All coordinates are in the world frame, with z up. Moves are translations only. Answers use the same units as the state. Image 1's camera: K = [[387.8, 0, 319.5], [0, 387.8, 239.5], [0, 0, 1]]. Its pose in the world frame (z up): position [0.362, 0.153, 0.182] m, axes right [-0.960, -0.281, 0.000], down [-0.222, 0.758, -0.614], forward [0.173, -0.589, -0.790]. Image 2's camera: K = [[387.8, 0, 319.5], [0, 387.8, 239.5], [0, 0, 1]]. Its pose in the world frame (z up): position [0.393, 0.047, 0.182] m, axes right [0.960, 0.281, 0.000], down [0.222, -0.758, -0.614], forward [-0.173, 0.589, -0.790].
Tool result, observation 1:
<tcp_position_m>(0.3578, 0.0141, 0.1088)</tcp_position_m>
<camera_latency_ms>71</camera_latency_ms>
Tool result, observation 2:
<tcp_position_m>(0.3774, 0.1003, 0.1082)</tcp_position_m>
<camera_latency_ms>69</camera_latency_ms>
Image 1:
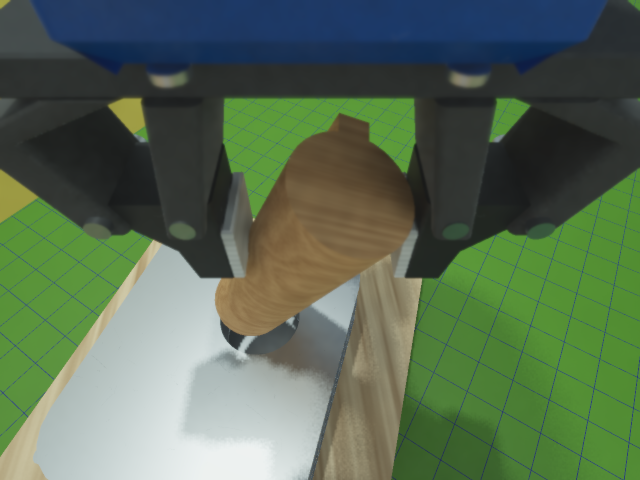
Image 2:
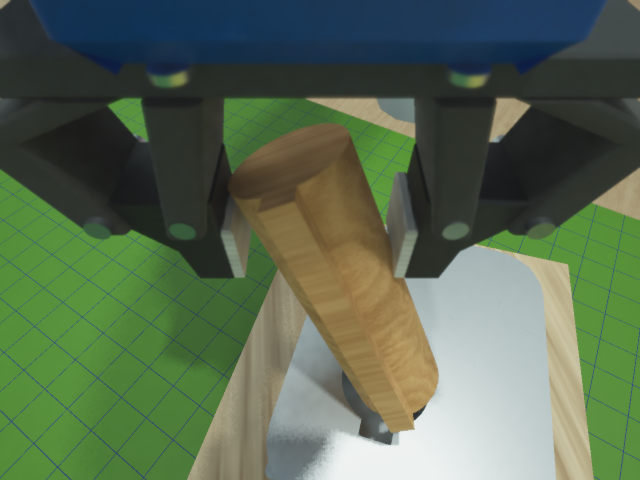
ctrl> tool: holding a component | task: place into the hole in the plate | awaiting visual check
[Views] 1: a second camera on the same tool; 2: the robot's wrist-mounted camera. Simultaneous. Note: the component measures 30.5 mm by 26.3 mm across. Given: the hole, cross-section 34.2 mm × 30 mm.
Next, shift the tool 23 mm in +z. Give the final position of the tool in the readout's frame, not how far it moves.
(0.3774, 0.1003, 0.1312)
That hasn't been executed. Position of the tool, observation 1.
(0.3578, 0.0141, 0.1088)
